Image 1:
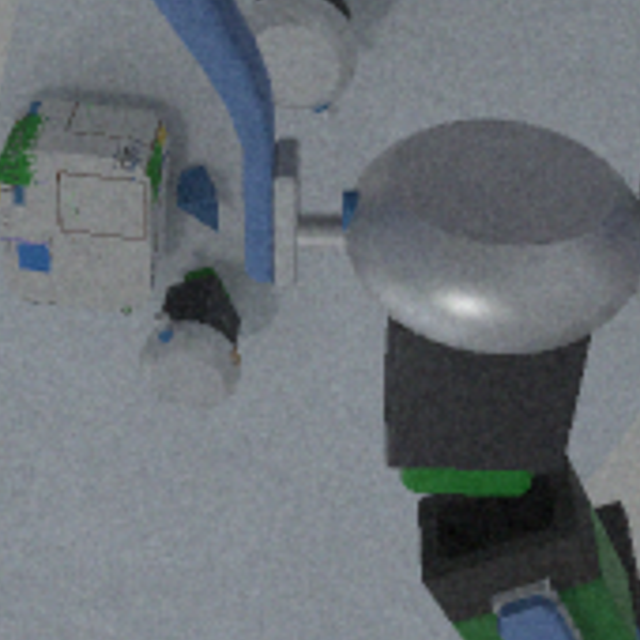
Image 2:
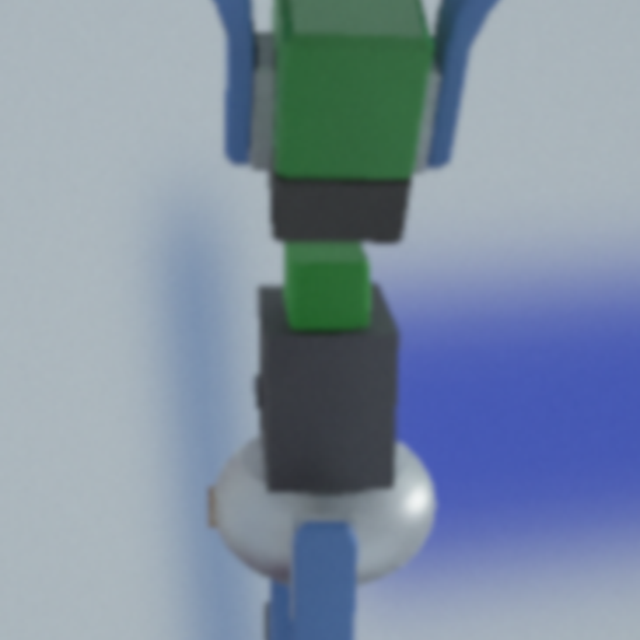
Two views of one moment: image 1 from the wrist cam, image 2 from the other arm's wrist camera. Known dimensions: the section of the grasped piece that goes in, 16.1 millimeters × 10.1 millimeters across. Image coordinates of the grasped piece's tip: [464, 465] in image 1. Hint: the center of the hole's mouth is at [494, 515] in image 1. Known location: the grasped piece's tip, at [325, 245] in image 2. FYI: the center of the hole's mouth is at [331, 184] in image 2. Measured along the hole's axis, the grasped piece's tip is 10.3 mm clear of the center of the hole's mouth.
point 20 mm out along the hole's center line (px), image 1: [433, 414]
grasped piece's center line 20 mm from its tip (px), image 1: [480, 348]
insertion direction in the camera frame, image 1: [0.46, 0.62, 0.64]
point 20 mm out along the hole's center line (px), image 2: [319, 297]
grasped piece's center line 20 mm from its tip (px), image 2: [324, 389]
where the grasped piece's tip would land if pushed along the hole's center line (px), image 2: [331, 184]
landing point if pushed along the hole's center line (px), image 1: [494, 515]

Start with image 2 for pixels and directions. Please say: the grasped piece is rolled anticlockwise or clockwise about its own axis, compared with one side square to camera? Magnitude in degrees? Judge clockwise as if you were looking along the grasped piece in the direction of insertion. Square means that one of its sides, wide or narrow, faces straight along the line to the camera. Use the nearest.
clockwise, 6°

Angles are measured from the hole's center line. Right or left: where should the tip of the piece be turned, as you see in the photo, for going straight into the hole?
right

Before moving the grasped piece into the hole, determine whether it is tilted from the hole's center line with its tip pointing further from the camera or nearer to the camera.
further

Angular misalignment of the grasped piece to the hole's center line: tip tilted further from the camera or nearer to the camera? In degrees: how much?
further, 27°

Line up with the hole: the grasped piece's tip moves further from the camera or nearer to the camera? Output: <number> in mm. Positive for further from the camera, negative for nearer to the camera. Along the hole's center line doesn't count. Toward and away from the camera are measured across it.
0.0
